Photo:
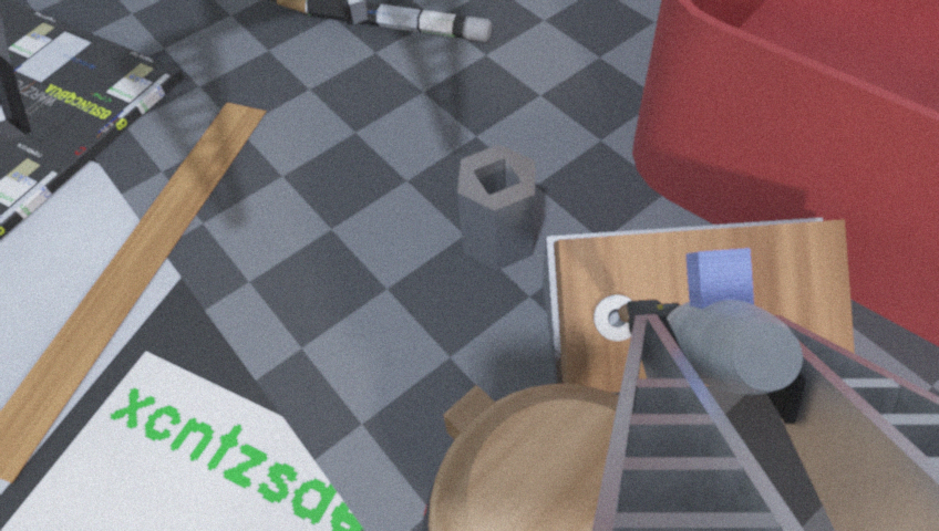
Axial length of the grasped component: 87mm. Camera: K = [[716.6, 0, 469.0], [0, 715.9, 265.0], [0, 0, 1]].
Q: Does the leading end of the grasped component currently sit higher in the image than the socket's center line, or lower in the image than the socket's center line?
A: higher

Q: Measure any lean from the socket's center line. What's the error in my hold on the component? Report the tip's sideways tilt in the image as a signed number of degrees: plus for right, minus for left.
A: 2°

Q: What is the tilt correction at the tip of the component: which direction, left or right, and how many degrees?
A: Left, 2°

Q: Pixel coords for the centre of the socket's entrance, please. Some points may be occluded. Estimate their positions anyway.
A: (617, 318)

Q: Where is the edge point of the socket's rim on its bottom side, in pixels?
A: (617, 327)

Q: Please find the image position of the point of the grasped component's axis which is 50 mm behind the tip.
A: (681, 329)

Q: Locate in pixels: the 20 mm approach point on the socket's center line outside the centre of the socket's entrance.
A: (636, 323)

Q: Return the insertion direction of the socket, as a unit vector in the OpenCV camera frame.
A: [0.01, 0.01, 1.00]

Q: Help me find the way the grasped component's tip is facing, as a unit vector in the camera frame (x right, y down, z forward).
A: [0.05, 0.01, 1.00]

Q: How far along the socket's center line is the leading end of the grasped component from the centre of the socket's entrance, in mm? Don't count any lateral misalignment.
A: Hard to tell when looking along the axis: roughly 4 to 22 mm. A side view would settle it.

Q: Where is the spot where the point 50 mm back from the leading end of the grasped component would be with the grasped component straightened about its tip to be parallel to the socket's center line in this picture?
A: (694, 329)

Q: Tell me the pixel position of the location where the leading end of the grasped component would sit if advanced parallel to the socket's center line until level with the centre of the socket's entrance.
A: (620, 311)
